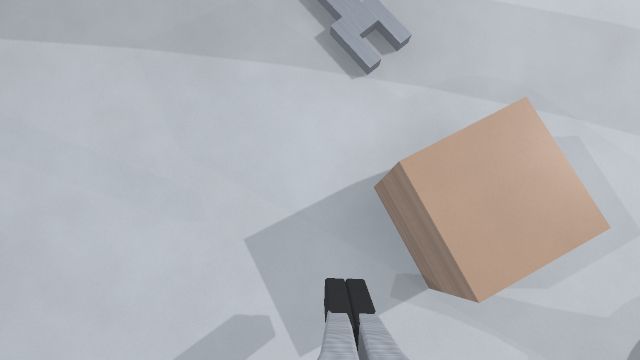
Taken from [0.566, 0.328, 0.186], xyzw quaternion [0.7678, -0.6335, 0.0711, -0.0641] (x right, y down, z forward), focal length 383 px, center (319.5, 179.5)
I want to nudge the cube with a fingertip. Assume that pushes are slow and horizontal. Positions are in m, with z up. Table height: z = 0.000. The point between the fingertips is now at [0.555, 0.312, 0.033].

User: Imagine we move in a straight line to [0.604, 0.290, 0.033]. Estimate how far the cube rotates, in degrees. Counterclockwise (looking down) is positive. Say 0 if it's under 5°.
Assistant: -25

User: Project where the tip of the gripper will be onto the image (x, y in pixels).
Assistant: [418, 180]

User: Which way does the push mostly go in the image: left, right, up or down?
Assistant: up

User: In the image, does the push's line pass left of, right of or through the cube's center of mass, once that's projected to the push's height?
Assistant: Left of it

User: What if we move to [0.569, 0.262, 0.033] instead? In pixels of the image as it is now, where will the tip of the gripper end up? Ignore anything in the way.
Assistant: [475, 277]

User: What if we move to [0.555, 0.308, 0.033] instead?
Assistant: [353, 294]

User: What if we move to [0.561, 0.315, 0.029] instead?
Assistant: [339, 274]

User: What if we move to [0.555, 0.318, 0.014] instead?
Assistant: [327, 285]

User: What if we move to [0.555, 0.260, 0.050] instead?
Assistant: [498, 326]

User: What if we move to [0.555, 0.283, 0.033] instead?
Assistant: [419, 306]

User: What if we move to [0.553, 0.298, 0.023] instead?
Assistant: [375, 299]
